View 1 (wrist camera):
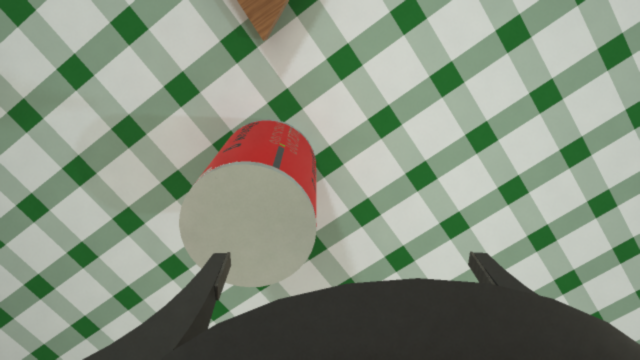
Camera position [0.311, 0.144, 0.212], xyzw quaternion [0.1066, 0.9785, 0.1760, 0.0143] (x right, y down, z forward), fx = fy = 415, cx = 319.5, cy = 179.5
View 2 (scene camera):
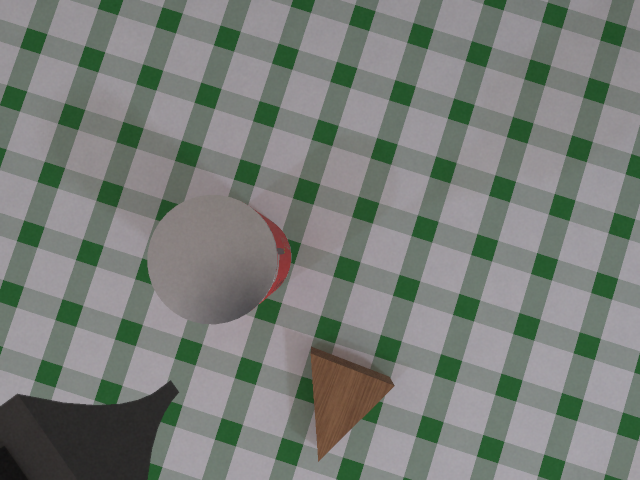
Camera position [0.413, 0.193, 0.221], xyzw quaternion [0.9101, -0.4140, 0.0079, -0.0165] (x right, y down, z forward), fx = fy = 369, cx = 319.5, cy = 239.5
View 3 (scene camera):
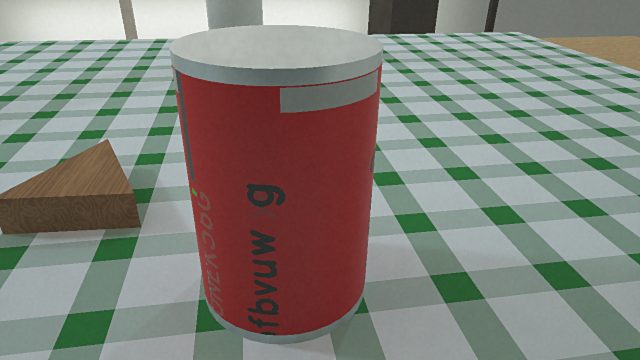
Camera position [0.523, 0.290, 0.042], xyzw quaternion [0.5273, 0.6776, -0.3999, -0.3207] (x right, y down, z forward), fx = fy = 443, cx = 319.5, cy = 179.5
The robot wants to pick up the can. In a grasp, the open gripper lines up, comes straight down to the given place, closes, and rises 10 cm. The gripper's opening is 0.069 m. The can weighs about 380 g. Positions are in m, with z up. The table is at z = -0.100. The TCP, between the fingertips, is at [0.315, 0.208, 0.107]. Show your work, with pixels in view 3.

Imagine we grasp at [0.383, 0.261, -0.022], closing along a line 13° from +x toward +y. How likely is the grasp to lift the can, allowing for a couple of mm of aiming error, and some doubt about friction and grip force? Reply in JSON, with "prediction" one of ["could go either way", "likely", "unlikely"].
Open fingertips: [334, 196] and [333, 113]
Their height above the table: 0.078 m
Way in: a finger hits the can at [329, 35].
Answer: {"prediction": "unlikely"}
